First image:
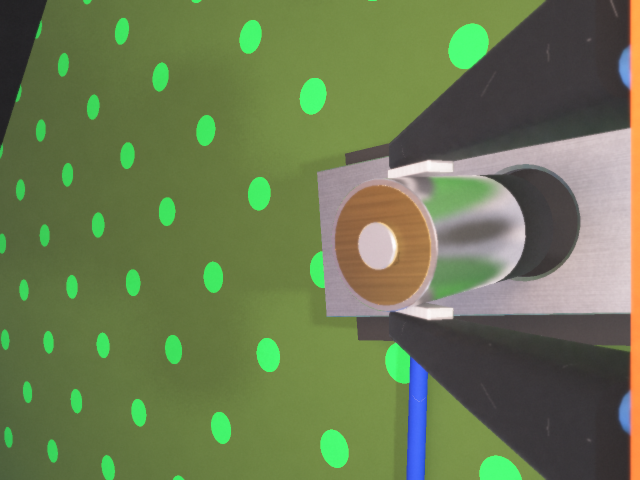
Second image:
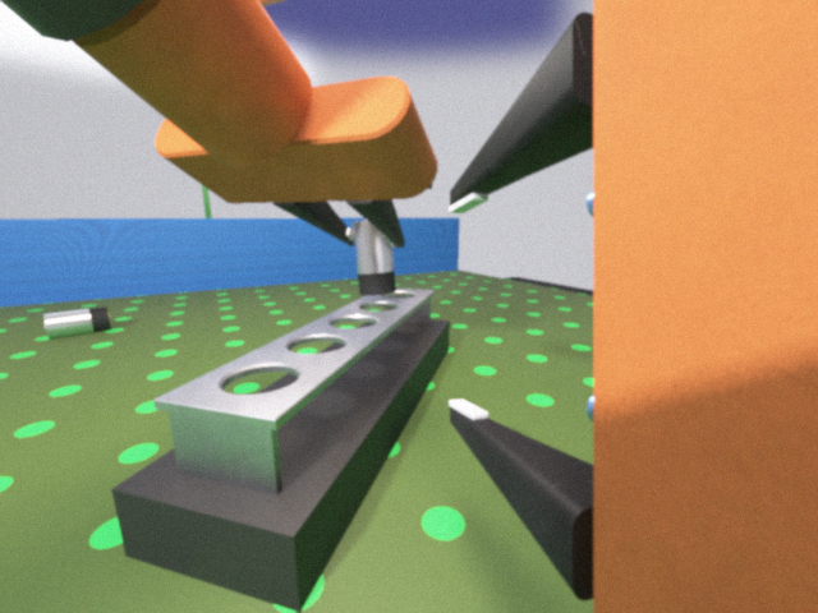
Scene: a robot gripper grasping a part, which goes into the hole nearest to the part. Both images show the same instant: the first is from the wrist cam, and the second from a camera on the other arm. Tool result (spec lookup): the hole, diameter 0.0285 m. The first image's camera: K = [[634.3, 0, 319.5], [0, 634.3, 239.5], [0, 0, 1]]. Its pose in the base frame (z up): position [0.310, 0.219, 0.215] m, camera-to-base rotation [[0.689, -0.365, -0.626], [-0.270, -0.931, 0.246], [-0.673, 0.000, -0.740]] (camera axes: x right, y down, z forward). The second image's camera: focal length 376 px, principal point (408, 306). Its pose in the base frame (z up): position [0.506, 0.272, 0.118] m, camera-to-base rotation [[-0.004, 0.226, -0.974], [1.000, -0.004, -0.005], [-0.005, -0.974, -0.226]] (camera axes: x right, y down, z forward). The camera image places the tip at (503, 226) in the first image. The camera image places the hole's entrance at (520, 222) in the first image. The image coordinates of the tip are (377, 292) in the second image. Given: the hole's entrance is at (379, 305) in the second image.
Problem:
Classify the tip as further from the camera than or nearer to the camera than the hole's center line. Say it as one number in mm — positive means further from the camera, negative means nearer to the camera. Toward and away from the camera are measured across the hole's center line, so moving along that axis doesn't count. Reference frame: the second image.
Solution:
0.7
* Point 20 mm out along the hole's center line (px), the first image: (484, 221)
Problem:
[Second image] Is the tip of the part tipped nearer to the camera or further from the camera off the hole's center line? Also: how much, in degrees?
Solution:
4° nearer
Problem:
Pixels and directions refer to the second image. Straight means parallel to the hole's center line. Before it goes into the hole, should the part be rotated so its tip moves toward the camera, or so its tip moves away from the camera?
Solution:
It should be rotated so its tip moves away from the camera.
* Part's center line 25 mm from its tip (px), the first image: (449, 234)
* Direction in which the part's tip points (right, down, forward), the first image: [0.69, -0.09, 0.72]
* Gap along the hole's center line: 9.3 mm
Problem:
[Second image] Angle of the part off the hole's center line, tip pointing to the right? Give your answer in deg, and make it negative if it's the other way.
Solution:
4
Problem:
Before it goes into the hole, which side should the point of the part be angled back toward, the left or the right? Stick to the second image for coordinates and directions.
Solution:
It should be angled back toward the left.
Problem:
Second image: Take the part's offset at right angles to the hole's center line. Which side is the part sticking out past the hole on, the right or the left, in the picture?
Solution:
left
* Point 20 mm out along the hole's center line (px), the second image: (378, 278)
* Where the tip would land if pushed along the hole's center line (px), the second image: (378, 305)
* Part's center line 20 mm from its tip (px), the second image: (375, 264)
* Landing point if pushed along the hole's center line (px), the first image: (519, 226)
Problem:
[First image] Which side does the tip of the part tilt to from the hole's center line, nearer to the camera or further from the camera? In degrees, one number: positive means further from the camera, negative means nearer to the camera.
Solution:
-1
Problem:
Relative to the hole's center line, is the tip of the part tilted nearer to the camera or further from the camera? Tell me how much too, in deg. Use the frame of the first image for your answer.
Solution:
1° nearer
